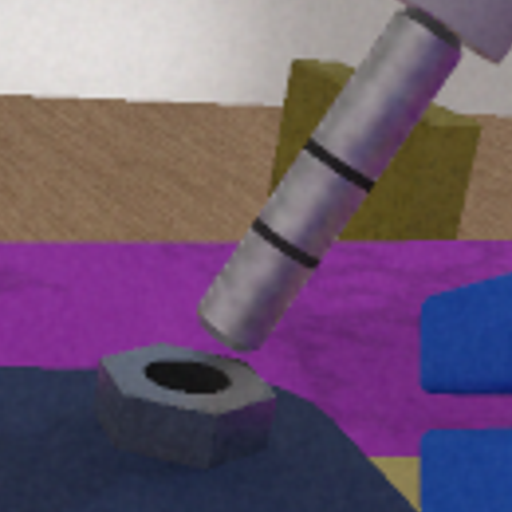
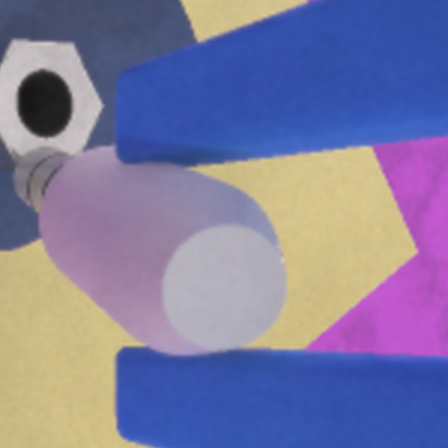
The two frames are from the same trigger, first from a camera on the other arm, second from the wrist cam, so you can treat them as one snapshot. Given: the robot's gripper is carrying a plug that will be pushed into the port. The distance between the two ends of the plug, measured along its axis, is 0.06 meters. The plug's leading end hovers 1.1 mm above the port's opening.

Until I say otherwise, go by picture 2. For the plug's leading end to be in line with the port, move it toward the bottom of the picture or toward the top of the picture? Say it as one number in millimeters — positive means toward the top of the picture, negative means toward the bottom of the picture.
+7
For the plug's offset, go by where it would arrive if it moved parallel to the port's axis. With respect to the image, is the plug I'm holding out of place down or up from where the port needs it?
down
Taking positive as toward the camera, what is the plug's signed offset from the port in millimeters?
+2 mm
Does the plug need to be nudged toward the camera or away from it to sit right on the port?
Away from it
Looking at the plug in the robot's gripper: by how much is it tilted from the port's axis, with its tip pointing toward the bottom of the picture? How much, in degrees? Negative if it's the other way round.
-6.7
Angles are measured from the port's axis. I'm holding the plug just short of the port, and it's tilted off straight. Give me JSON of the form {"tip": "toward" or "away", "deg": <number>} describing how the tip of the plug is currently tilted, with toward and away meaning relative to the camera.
{"tip": "away", "deg": 25.0}
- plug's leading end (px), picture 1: (221, 337)
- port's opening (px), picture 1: (187, 376)
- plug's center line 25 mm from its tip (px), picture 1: (398, 78)
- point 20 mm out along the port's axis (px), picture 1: (226, 126)
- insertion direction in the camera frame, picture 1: [-0.13, 0.90, 0.42]
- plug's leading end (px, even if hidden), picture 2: (43, 176)
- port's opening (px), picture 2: (44, 103)
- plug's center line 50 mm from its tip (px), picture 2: (179, 260)
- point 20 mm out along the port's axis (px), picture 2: (170, 76)
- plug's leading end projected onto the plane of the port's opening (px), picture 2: (37, 177)
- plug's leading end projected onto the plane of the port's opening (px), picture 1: (219, 349)
